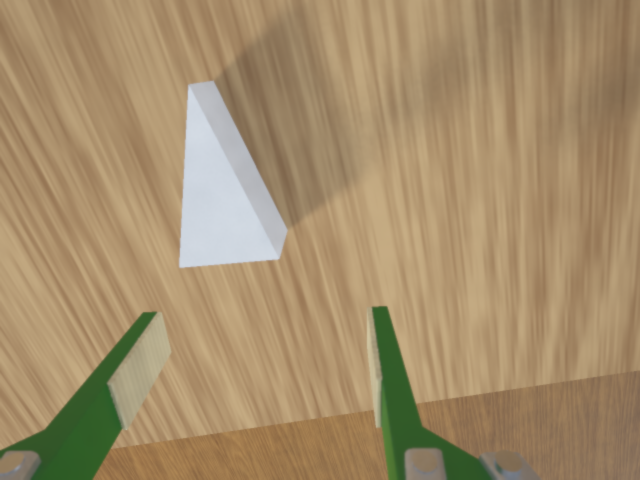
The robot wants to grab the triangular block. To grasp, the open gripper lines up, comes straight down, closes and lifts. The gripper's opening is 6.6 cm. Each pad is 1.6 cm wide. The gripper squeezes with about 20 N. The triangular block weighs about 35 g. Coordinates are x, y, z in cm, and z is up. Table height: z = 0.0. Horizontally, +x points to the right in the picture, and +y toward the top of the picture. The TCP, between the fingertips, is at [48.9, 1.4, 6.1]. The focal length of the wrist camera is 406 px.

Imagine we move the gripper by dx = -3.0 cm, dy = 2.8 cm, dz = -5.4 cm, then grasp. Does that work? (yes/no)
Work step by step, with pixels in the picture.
Open fingertips: [135, 199] and [288, 193]
Their height above the table: 0.7 cm
Way in: clear.
The fingers overlap it by 2.2 cm from their tips.
Width at the pads: 3.1 cm
Once gripped, the pads press on it about 15° from head-on.
Weight: about 35 g
Center of mass: [226, 198], 0.1 cm horizontally from the middle of where it's gripped
The pads can hold that.
Answer: yes

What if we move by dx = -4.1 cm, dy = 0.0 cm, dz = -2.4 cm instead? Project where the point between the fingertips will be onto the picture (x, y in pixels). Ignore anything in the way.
[169, 290]

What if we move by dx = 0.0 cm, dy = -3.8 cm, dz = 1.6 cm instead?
[264, 454]

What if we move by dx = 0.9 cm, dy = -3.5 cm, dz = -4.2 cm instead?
[303, 337]

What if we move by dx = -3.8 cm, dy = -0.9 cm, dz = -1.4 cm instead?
[170, 326]
